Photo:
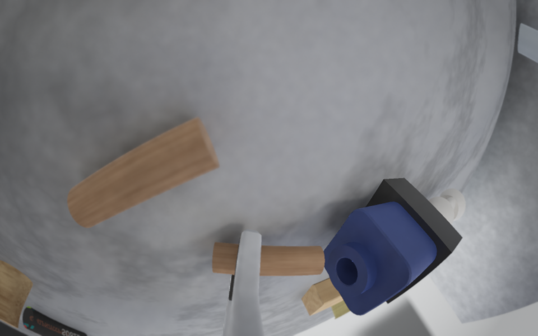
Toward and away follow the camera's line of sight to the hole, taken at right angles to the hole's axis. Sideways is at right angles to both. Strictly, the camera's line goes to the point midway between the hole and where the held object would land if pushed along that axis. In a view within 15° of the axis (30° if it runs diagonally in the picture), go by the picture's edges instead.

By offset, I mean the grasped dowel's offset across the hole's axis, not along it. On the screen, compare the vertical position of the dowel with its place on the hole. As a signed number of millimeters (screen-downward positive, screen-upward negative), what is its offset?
-6.6 mm
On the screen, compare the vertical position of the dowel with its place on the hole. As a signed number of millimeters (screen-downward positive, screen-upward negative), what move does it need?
+6.6 mm
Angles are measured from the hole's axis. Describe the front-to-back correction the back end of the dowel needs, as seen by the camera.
Leaning toward the camera
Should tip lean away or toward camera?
away
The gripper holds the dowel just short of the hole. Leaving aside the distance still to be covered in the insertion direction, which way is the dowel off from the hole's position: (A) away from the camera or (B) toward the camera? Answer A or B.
A
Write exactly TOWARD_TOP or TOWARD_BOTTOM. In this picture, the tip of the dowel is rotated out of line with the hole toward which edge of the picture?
TOWARD_BOTTOM
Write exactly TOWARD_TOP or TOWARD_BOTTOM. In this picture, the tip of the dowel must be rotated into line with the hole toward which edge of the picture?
TOWARD_TOP
